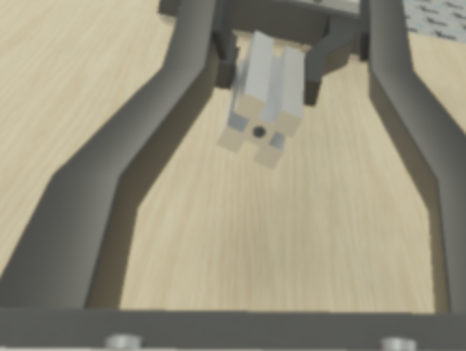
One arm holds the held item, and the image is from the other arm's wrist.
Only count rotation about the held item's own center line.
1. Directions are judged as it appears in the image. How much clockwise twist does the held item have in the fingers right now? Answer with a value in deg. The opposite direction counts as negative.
+15
